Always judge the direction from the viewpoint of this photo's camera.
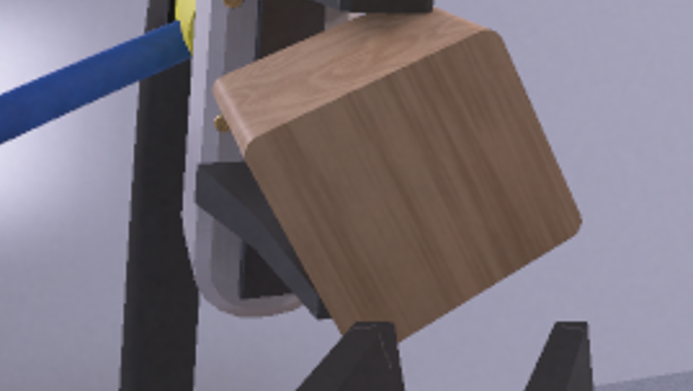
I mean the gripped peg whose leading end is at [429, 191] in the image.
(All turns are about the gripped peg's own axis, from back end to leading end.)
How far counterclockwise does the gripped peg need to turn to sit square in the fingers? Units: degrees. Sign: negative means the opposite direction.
-28
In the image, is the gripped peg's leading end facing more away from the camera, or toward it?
Toward
